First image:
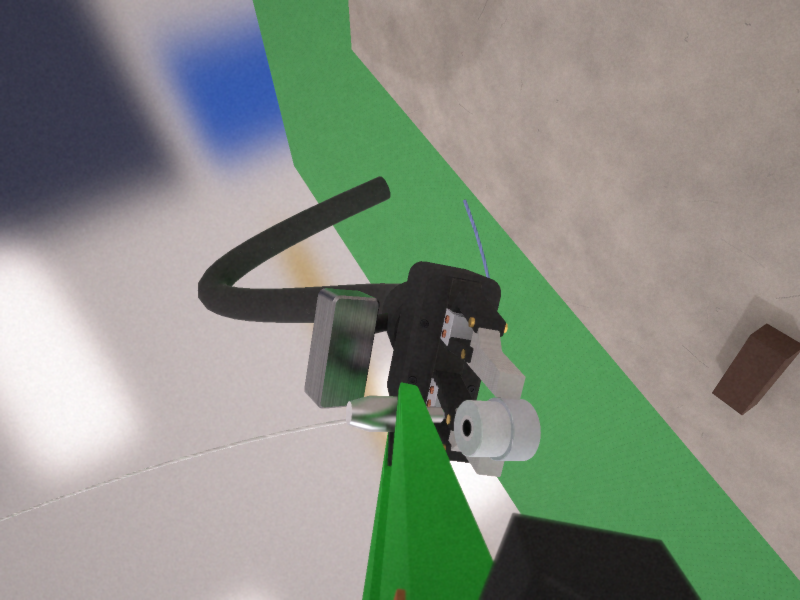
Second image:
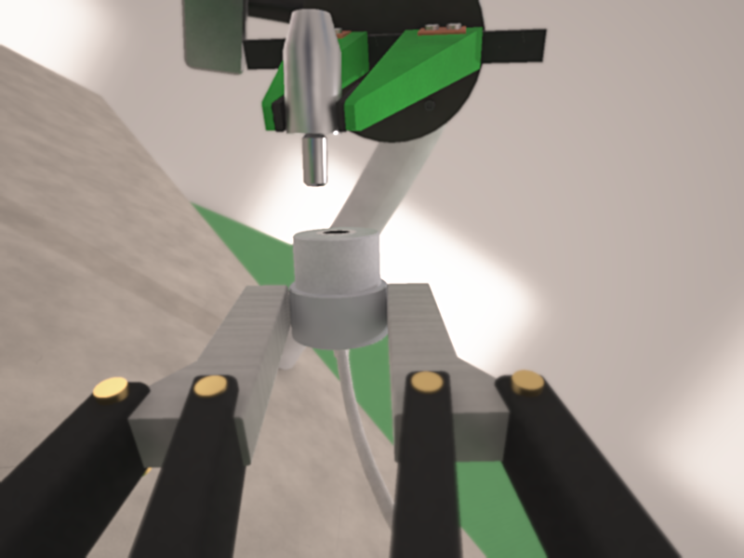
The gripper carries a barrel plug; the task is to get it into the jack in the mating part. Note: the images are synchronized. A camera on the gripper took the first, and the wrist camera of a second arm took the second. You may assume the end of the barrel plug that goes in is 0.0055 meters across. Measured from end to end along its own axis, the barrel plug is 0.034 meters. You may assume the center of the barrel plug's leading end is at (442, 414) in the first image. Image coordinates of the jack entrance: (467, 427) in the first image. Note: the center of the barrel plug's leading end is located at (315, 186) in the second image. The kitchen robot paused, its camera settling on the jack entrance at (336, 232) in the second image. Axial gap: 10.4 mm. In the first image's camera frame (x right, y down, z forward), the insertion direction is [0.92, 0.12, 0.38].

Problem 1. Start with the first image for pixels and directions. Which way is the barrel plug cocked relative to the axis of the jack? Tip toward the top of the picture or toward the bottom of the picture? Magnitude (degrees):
up, 1°
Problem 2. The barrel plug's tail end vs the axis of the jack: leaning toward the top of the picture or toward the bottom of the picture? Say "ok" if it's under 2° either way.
ok
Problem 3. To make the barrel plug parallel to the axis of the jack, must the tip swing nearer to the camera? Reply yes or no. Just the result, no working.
no
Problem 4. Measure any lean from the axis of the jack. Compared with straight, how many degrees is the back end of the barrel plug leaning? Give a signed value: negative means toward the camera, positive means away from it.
+2°
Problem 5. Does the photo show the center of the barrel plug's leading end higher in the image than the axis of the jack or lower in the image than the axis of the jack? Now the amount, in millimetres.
higher, 4 mm
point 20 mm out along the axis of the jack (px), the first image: (417, 426)
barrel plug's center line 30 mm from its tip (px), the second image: (312, 37)
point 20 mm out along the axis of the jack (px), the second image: (332, 141)
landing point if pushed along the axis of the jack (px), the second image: (318, 233)
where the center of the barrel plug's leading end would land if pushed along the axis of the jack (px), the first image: (467, 415)
